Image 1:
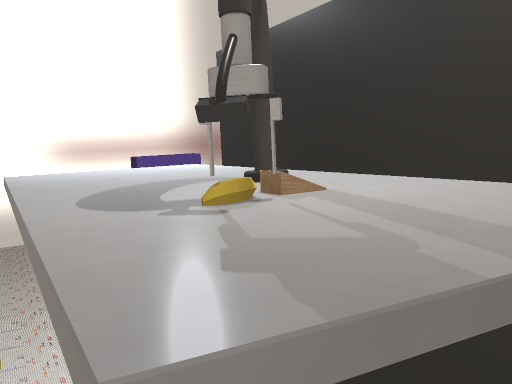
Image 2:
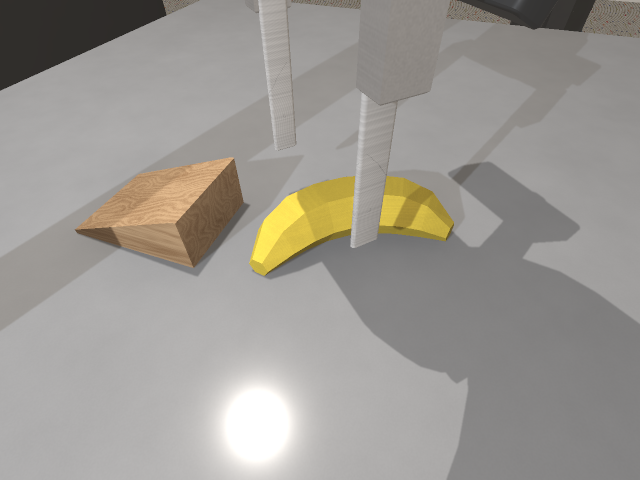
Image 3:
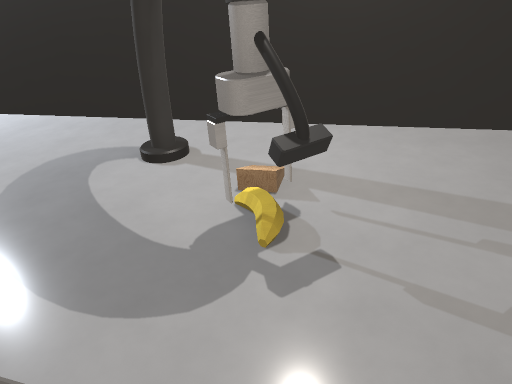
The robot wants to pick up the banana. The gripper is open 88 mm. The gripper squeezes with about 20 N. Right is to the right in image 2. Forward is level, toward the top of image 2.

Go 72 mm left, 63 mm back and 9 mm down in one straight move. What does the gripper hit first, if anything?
The wooden wedge
